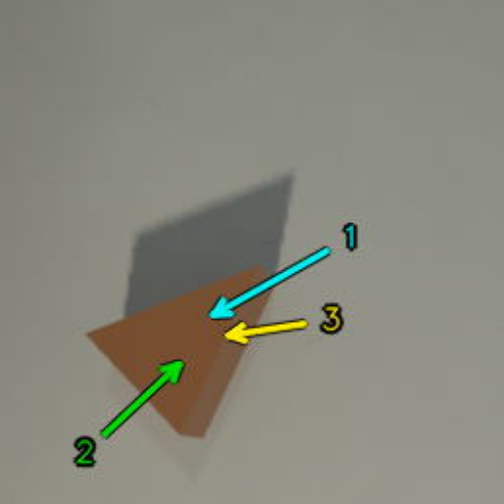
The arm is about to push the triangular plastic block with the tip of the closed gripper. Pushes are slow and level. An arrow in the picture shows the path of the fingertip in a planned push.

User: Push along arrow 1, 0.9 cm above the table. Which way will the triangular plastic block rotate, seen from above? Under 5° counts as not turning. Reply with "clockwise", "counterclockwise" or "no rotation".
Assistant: counterclockwise
